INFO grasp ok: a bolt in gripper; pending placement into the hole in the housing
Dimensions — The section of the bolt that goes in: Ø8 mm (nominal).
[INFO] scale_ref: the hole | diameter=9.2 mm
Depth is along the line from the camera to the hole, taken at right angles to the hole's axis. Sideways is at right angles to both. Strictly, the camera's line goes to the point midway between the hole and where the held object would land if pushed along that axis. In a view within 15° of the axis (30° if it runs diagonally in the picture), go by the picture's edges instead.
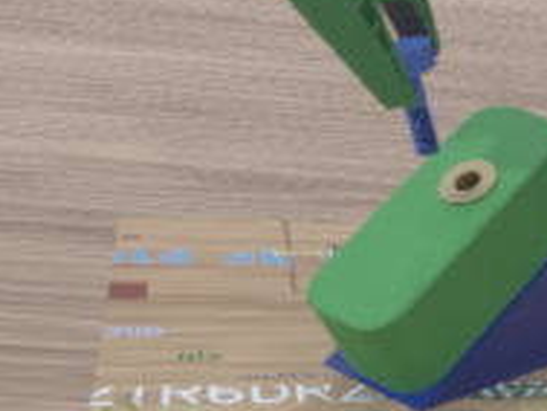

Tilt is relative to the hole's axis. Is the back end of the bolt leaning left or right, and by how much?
Right, 11°
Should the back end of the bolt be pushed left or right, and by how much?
Left, 11°
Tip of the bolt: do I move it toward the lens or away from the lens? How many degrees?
Away from the lens, 18°
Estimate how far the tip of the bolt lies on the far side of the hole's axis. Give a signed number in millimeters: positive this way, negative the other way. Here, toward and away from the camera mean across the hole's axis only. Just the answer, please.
7
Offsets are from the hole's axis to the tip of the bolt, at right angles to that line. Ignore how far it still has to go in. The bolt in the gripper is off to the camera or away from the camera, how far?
Away from the camera, 7 mm.
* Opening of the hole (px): (467, 181)
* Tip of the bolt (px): (428, 152)
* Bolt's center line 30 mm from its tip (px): (404, 62)
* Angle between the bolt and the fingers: 21°
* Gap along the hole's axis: 12 mm
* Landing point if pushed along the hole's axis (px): (443, 178)
